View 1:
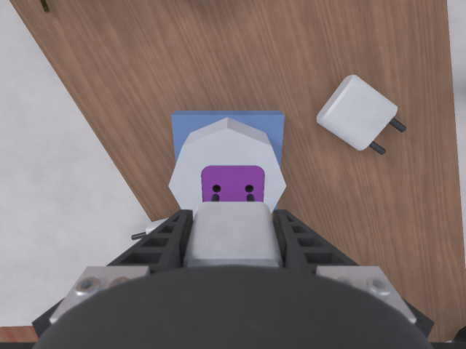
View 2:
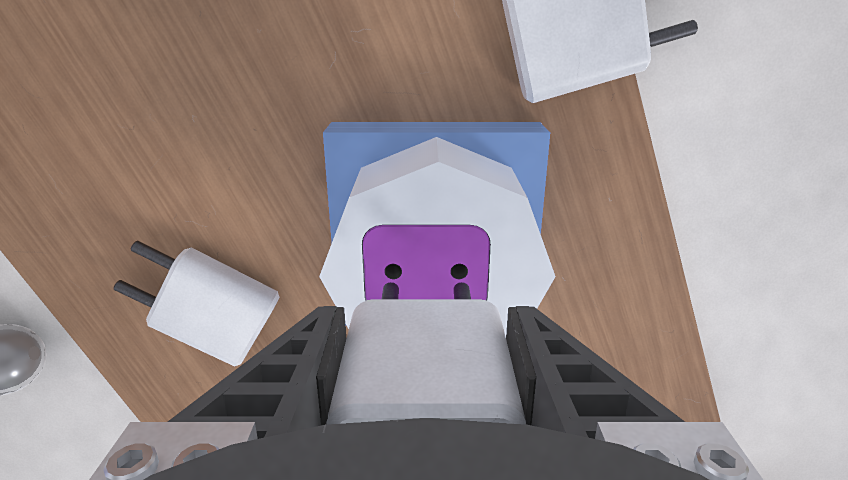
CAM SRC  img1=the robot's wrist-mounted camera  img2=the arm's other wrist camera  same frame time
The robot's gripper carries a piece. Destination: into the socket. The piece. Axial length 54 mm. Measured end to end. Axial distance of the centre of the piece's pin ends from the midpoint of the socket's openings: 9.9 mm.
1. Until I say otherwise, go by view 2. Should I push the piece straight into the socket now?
Yes. It's lined up and straight, so push it straight in.
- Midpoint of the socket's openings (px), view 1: (233, 188)
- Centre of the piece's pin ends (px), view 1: (233, 196)
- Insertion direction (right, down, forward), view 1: [0.00, -0.40, 0.92]
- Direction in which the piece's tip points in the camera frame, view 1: [0.00, -0.40, 0.92]
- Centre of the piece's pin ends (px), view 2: (426, 288)
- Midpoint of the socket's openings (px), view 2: (426, 271)
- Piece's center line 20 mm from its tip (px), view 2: (426, 330)
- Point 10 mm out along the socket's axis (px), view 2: (426, 288)
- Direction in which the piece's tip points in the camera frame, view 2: [0.00, -0.40, 0.92]
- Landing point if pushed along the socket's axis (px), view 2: (426, 271)
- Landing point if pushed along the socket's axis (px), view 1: (233, 188)
